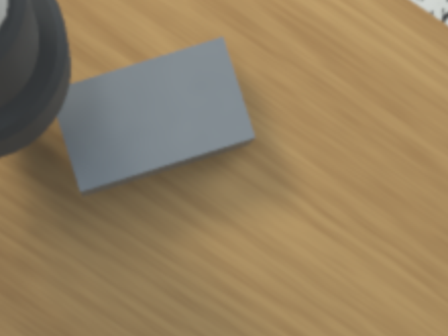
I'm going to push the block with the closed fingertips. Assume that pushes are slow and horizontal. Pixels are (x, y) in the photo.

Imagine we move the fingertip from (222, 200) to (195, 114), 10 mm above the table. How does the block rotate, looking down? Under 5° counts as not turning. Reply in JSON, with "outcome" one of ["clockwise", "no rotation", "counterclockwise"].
{"outcome": "counterclockwise"}
